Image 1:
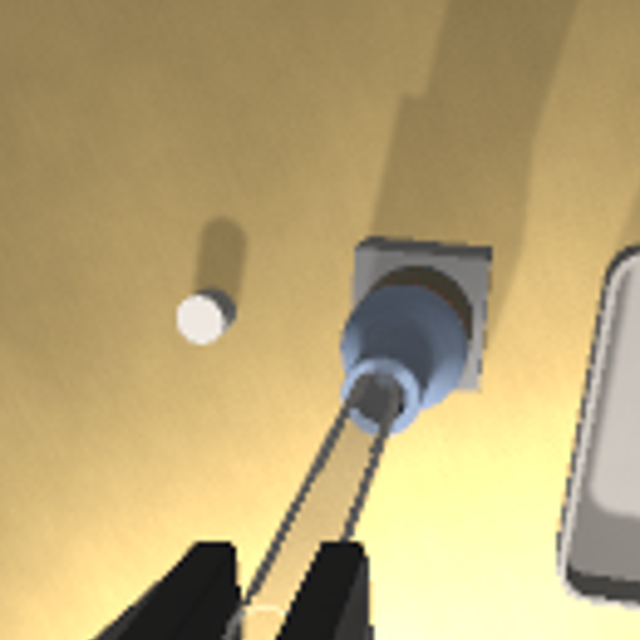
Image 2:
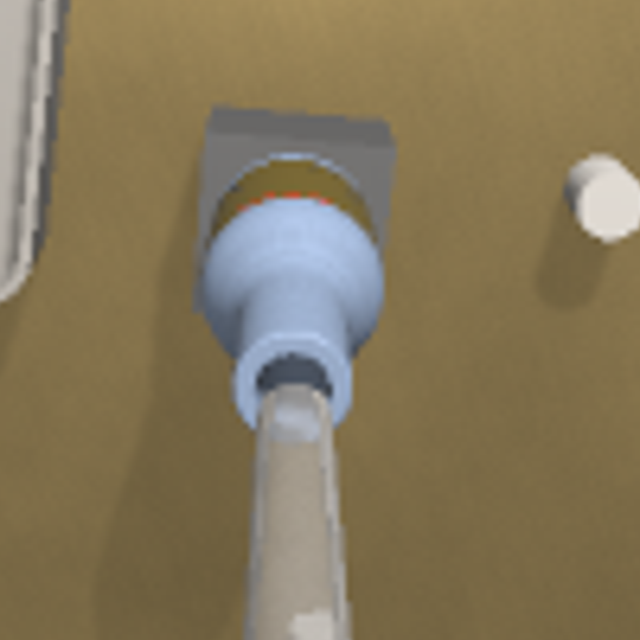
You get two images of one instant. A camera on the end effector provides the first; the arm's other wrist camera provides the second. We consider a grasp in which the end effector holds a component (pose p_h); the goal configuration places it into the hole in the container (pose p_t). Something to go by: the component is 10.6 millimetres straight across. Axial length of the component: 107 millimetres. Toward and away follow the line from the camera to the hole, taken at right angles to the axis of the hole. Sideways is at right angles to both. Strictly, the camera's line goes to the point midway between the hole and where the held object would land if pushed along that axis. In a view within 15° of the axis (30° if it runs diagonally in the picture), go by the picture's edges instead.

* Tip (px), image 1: (376, 394)
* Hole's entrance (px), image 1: (381, 397)
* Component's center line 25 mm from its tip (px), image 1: (360, 432)
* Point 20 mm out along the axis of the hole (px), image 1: (368, 422)
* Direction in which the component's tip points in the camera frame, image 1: [0.03, -0.41, 0.91]
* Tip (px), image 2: (294, 418)
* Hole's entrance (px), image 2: (293, 389)
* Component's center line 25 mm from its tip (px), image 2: (295, 487)
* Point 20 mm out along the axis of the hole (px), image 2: (293, 444)

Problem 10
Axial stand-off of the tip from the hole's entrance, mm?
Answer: Hard to tell at this size: probably 0 to 12 mm. A closer look would help.
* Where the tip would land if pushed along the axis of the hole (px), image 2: (294, 403)
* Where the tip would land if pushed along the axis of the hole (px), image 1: (379, 388)

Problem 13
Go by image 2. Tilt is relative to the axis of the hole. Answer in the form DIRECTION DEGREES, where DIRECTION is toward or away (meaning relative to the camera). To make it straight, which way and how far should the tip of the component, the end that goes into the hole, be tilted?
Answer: toward 2

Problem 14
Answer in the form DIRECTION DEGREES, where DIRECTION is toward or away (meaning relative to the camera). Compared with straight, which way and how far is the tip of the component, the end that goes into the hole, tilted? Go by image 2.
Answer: away 2

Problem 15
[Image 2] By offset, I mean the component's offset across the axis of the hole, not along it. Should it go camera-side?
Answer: Yes.

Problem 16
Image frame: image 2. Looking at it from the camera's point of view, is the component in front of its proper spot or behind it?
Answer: behind

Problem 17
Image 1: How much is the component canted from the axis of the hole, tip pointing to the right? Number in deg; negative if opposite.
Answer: -1

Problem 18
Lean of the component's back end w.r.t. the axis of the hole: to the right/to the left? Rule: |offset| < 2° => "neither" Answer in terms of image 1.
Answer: neither
